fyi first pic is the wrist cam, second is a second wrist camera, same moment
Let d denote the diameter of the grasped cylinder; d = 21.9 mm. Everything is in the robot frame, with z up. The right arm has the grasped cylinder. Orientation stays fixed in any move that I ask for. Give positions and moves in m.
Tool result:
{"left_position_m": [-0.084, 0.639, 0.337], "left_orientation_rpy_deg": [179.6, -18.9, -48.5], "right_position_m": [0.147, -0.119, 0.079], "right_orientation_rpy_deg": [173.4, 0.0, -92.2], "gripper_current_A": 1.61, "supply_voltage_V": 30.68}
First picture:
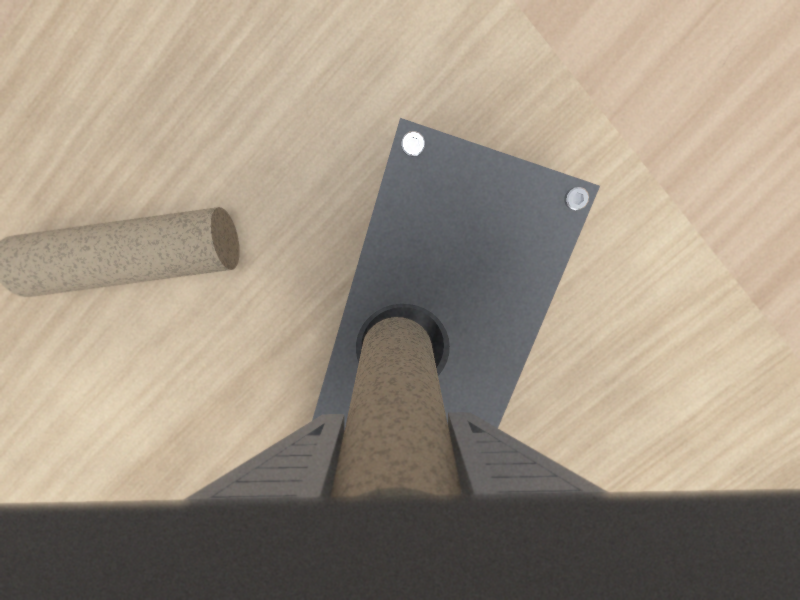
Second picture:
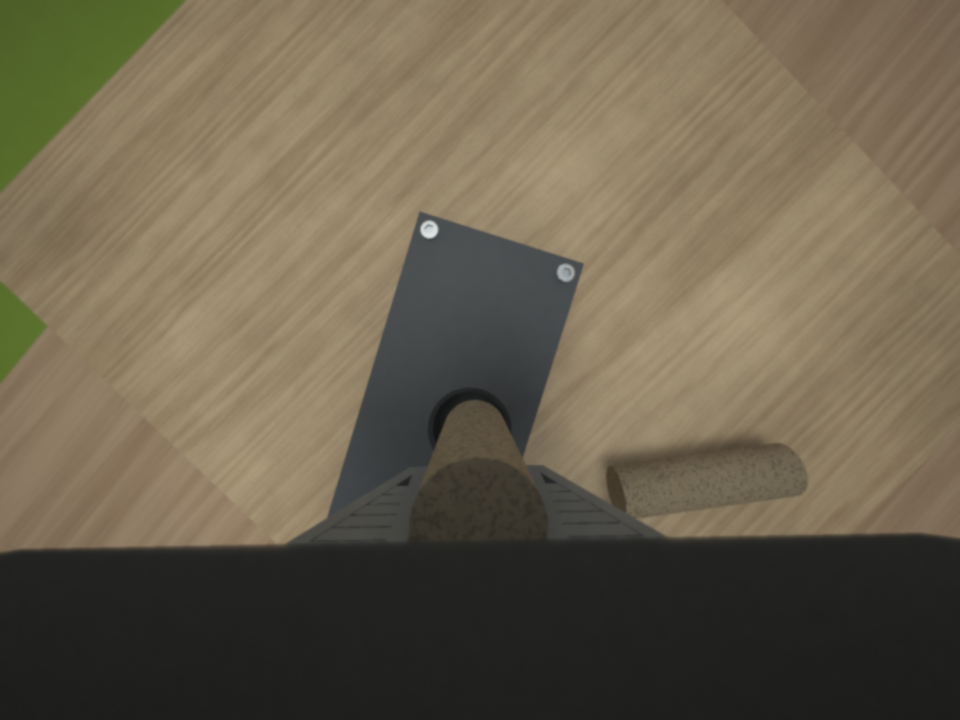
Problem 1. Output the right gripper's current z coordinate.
0.079
